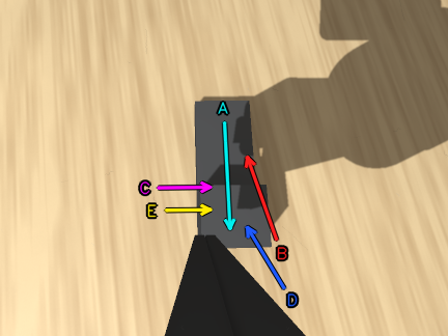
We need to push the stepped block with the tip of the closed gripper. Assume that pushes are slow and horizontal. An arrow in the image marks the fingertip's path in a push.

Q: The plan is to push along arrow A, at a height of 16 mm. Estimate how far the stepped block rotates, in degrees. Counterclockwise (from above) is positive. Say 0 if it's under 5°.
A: 0
